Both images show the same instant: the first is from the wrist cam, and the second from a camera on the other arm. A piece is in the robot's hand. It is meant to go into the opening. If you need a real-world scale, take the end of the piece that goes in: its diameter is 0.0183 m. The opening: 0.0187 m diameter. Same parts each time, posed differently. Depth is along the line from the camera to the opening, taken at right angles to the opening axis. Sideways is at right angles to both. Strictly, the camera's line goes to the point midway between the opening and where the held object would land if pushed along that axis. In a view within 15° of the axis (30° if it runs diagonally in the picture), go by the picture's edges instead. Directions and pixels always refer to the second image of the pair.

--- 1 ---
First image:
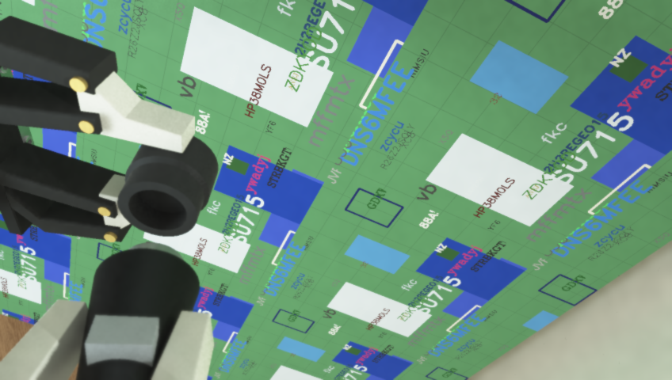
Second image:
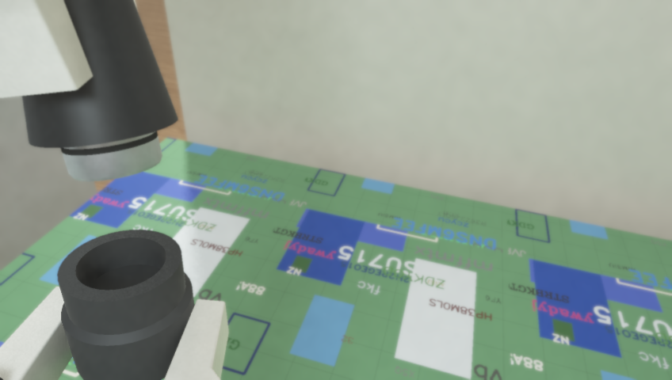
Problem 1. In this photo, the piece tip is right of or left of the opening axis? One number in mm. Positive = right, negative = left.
3

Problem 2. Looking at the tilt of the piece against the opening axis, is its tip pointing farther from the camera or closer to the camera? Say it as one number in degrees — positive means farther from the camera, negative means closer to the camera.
-11

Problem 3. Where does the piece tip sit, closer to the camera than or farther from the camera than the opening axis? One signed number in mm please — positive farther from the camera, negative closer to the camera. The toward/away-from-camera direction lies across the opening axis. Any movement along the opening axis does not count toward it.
5

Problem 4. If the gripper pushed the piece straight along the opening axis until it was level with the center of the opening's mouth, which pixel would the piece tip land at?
(133, 247)

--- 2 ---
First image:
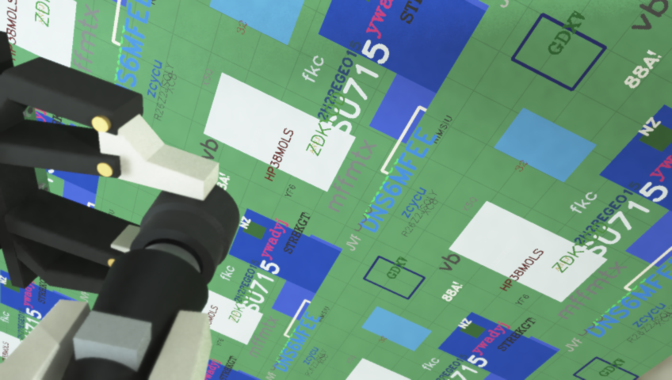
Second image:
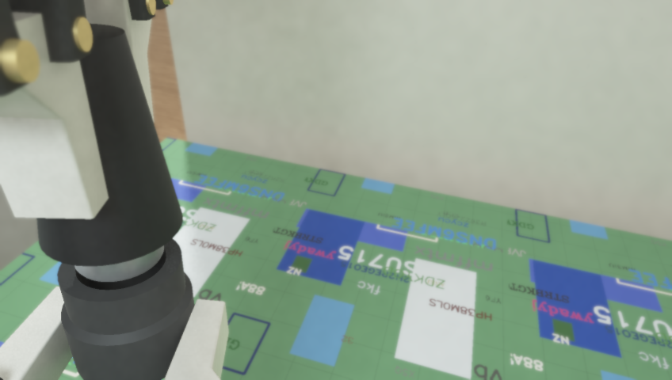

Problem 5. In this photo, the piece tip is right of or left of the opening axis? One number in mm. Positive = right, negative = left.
0

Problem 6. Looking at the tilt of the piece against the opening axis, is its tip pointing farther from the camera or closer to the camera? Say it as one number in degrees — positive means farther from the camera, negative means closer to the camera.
0

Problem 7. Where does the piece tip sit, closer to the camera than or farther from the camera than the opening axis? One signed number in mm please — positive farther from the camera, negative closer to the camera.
0

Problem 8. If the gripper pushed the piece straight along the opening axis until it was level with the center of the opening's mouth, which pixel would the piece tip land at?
(122, 261)

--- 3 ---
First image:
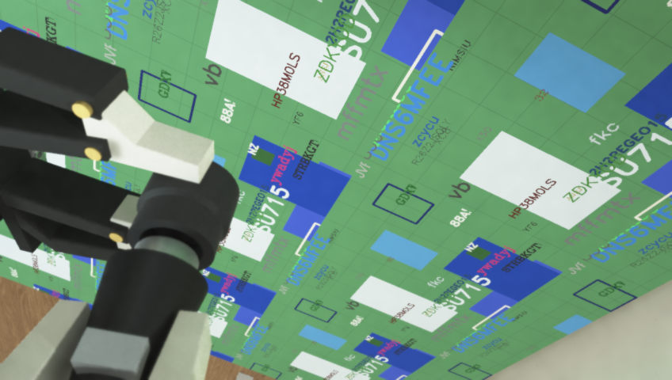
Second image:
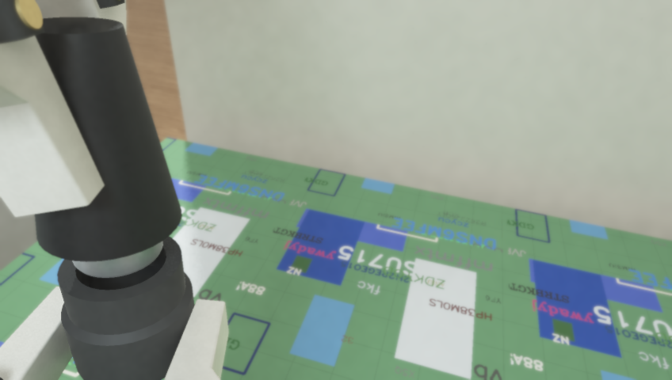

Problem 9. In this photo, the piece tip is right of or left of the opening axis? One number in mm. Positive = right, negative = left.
0

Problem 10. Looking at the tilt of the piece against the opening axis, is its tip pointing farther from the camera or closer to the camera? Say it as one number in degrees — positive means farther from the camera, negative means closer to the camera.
0

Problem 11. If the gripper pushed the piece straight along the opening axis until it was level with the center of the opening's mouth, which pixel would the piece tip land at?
(121, 261)

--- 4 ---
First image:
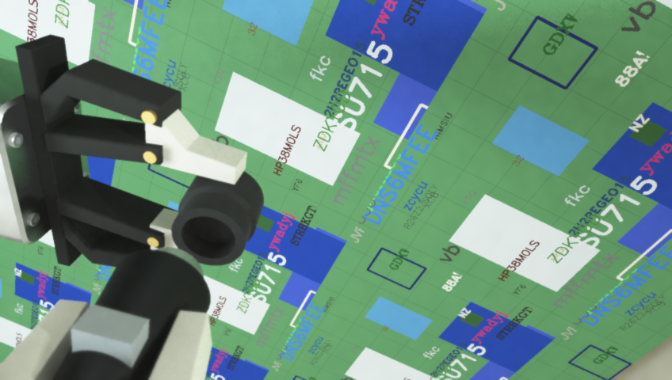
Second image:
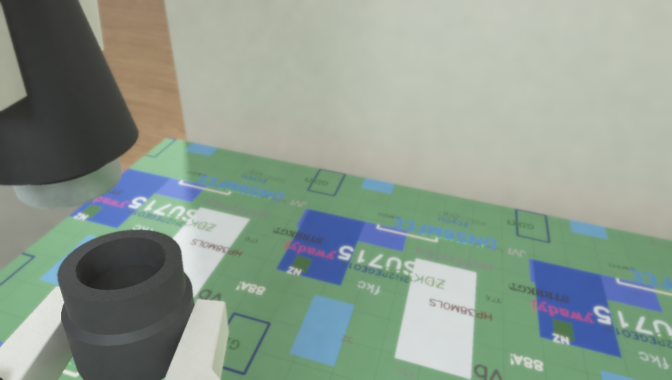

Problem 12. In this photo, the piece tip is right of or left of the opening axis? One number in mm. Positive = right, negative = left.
-6

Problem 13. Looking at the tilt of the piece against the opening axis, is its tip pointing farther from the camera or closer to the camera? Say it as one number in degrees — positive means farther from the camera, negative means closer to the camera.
1

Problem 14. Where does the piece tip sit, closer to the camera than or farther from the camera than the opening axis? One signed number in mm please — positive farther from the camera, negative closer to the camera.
-1

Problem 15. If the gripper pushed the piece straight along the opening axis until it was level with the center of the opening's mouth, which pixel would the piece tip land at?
(94, 270)

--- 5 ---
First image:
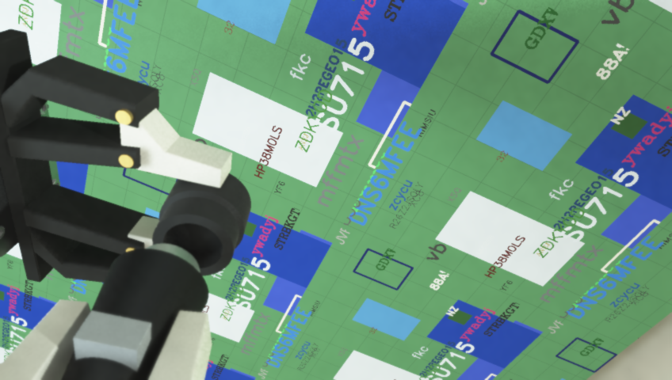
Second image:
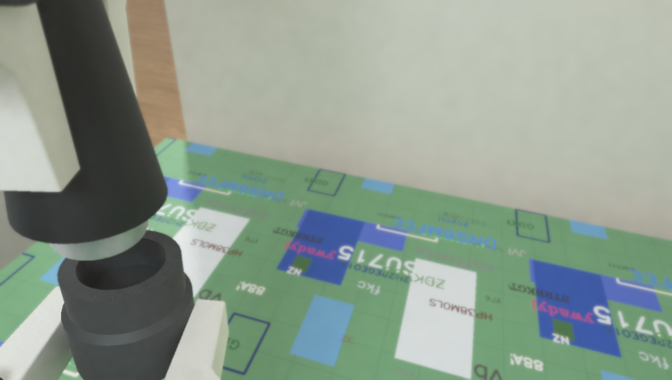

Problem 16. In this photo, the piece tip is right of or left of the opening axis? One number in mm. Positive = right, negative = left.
-3

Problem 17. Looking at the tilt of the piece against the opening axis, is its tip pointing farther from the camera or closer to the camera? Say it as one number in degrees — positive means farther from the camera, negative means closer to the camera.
3

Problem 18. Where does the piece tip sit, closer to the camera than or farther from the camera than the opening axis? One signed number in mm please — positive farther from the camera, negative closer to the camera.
-3

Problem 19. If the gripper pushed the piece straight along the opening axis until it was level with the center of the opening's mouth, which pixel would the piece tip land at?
(110, 272)

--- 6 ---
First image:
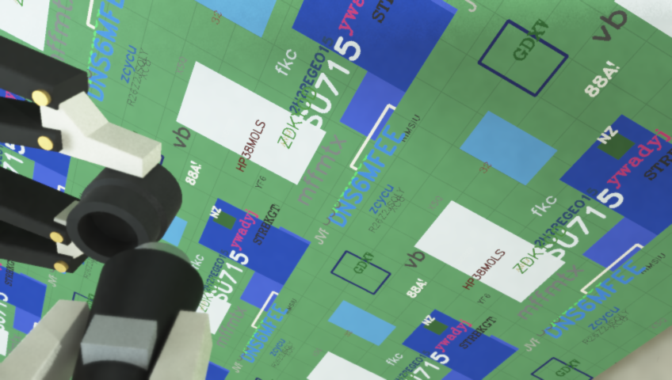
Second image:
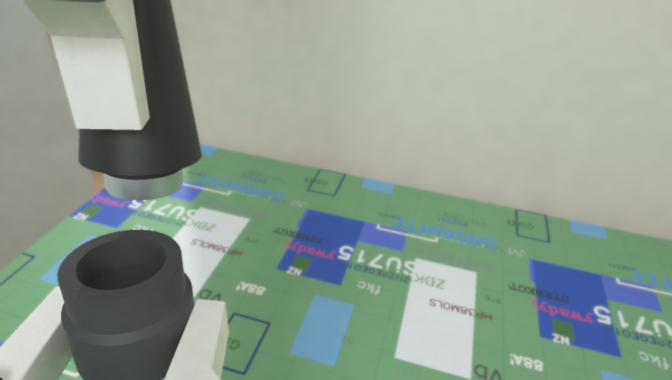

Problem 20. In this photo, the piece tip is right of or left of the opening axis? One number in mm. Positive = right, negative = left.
8

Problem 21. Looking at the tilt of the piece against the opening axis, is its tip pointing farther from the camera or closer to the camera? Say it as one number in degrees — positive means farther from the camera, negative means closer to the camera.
-6

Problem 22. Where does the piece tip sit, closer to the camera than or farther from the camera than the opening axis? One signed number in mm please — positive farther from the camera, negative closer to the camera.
18

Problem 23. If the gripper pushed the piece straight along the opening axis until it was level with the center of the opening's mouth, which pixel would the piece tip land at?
(150, 214)
